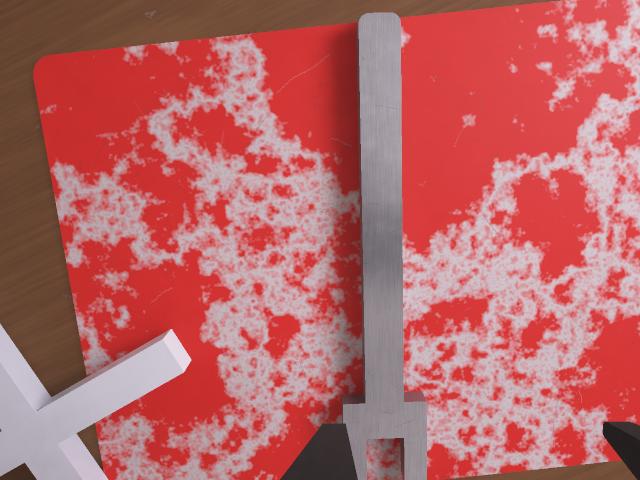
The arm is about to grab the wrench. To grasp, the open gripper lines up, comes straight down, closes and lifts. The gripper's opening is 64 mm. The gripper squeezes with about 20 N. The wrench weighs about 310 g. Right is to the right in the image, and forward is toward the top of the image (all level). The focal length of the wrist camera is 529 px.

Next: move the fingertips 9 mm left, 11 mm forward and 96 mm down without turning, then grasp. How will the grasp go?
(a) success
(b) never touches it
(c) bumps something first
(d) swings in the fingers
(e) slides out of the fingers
b

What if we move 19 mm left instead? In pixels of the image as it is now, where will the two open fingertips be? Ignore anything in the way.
[267, 430] and [526, 428]

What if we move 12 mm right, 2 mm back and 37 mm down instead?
[375, 376] and [576, 375]

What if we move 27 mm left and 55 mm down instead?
[257, 351] and [439, 350]

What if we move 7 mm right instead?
[373, 429] and [630, 427]

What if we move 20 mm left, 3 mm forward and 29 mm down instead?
[271, 372] and [484, 371]
